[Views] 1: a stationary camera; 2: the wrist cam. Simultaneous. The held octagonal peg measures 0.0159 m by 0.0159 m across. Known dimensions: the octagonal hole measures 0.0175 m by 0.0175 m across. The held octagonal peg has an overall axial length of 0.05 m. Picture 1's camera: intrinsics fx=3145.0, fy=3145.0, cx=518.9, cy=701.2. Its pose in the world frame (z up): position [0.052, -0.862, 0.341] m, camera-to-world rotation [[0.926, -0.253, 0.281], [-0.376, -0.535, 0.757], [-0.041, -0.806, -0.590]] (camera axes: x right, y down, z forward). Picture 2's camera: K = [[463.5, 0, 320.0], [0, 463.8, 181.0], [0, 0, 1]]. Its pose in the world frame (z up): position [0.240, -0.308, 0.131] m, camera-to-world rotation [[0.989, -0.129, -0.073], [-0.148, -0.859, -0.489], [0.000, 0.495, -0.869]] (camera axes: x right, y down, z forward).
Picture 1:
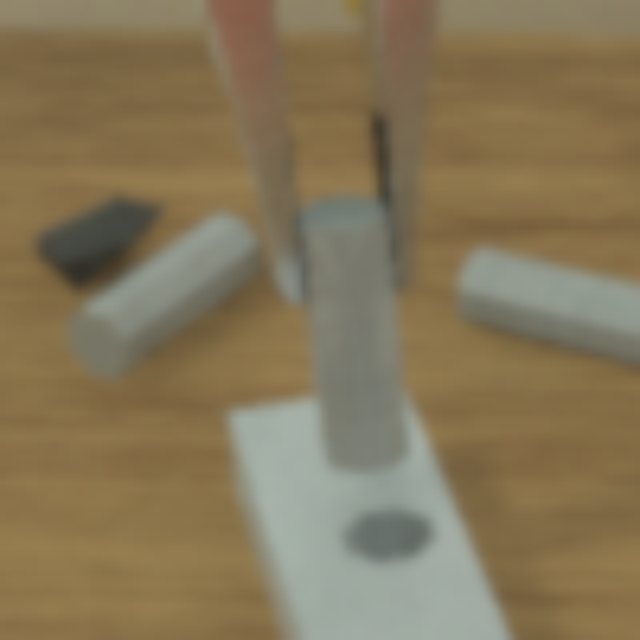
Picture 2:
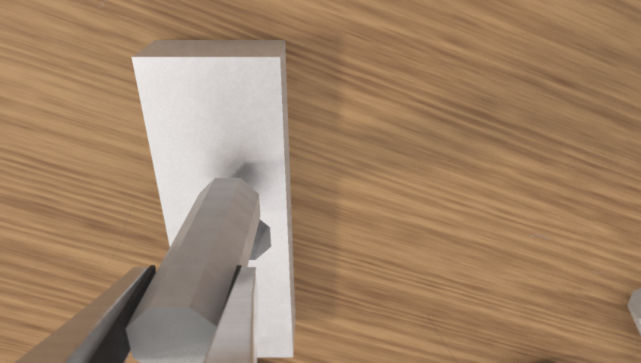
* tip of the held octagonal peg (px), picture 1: (366,453)
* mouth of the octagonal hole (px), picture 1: (389,535)
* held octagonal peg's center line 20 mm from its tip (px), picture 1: (356,359)
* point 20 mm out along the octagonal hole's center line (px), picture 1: (382,444)
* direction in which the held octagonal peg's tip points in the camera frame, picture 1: [0.07, 0.84, 0.53]
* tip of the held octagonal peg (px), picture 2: (230,204)
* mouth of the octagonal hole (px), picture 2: (241,237)
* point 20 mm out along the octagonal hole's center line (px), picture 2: (230,282)
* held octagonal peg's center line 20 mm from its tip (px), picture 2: (213,246)
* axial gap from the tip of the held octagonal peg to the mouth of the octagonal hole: 8.3 mm
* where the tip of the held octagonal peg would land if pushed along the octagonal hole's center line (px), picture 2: (235,189)
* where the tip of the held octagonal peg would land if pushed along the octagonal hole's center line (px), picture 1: (369,490)

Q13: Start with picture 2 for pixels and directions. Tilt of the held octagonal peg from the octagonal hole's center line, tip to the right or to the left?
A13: right

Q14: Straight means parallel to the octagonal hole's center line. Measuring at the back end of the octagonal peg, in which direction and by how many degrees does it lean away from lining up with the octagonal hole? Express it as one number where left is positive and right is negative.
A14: +2°

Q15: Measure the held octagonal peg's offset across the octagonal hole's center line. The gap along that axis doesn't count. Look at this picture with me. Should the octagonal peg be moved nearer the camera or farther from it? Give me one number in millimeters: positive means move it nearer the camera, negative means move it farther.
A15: -15.8 mm

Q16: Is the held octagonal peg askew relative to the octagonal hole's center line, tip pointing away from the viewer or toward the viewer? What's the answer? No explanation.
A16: away
